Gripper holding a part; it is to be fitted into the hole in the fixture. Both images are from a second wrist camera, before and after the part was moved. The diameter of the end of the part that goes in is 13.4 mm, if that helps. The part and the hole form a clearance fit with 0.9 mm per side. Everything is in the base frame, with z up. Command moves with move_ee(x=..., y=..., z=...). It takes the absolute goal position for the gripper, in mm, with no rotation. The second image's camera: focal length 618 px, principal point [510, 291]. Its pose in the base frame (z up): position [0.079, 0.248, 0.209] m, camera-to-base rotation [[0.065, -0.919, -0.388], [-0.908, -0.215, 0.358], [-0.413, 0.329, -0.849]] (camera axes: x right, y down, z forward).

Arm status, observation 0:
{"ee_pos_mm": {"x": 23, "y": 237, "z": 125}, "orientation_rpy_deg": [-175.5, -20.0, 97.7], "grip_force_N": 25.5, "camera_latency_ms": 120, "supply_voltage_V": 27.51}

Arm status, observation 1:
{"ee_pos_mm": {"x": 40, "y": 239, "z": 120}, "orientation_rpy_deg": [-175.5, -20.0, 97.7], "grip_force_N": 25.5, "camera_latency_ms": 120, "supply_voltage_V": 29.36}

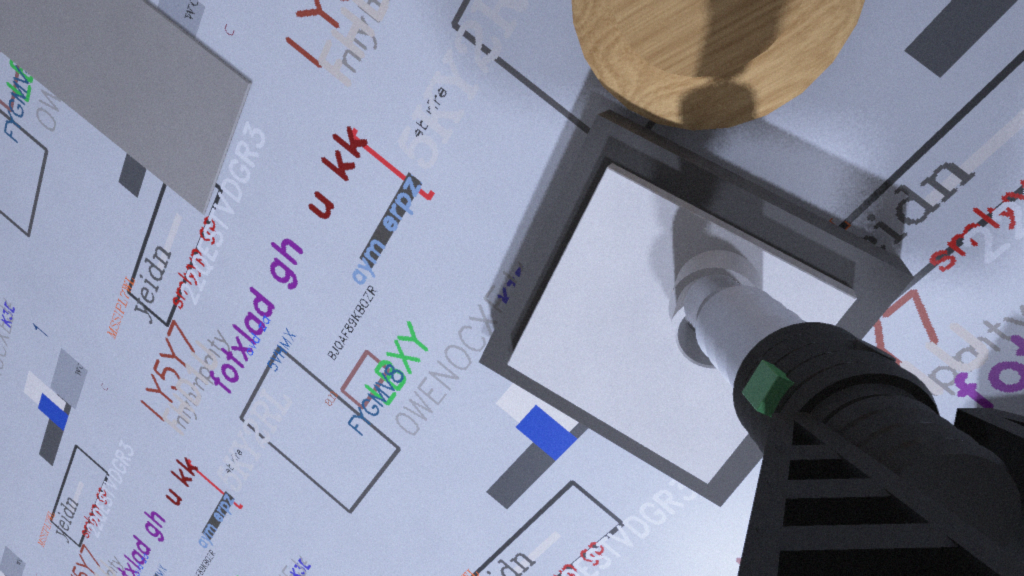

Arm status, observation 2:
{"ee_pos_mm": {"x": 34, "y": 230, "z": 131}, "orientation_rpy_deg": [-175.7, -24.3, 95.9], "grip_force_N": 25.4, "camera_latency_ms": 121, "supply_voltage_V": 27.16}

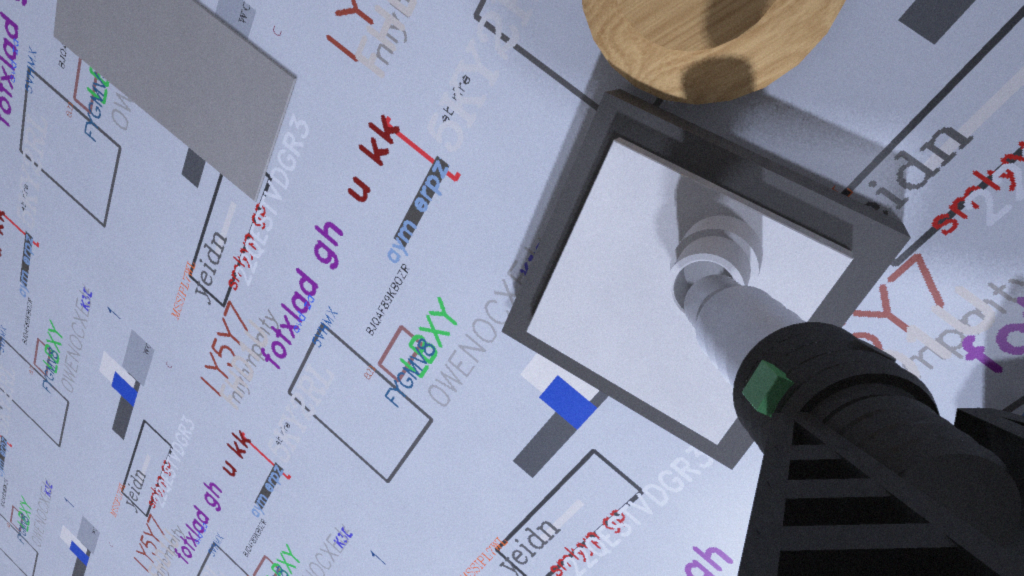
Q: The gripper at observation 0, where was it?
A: {"x": 23, "y": 237, "z": 125}
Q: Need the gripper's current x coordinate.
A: 34 mm
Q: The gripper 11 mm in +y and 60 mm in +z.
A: move_ee(x=34, y=241, z=191)
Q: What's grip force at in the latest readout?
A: 25.4 N
